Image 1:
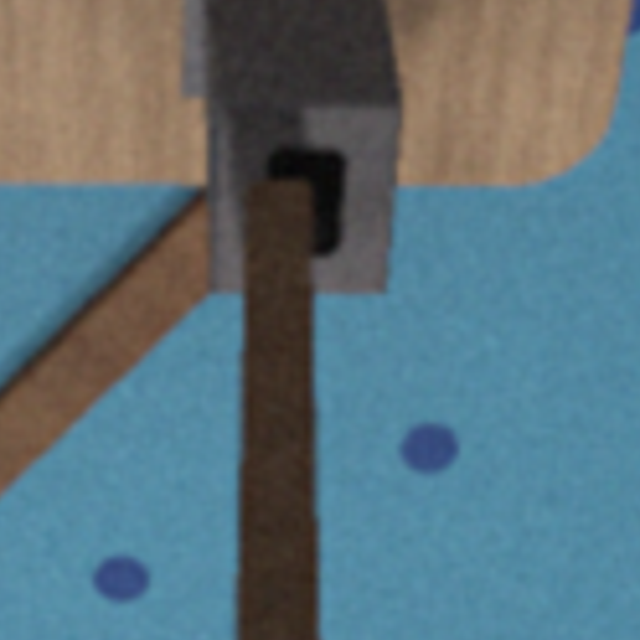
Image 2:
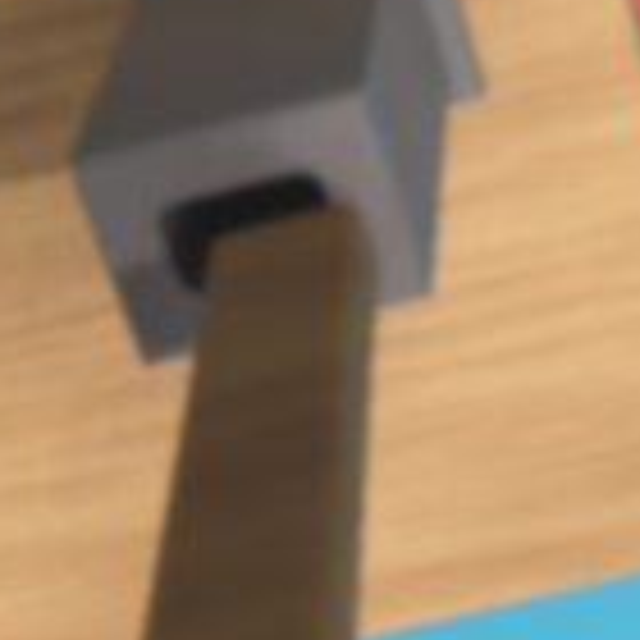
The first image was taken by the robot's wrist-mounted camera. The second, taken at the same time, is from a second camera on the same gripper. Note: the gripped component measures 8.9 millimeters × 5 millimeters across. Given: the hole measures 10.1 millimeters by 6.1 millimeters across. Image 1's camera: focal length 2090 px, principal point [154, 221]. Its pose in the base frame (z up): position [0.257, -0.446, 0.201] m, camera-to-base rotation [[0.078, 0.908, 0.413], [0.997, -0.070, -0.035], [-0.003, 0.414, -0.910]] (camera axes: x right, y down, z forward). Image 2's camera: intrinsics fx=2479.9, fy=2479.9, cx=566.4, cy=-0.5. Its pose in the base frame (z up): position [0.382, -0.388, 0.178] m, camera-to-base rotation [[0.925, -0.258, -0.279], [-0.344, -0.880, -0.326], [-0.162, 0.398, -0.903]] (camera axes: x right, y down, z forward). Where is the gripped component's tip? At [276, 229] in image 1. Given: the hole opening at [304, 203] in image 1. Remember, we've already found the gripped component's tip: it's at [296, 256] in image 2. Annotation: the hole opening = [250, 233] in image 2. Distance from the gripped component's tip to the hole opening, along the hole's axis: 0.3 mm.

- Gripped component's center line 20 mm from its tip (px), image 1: [276, 400]
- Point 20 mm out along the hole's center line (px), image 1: [320, 368]
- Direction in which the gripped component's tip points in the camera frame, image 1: [0.05, -0.58, 0.81]
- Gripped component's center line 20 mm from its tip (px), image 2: [272, 450]
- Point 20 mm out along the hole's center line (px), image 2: [207, 411]
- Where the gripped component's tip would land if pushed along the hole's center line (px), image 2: [297, 253]
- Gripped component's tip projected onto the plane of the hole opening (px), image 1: [276, 226]

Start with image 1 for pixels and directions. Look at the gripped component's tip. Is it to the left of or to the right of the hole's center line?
Left

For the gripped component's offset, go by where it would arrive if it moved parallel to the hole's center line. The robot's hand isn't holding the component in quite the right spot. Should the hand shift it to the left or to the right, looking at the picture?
It should shift it to the right.

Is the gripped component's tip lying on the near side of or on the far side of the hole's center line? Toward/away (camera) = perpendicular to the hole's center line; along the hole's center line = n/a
Far side

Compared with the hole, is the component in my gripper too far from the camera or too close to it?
It's too far from the camera.

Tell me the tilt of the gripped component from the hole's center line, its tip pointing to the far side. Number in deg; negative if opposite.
-1

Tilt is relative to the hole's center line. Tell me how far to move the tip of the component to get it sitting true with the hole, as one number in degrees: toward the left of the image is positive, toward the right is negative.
3°

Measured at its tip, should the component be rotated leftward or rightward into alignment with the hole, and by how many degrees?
Leftward, 3°
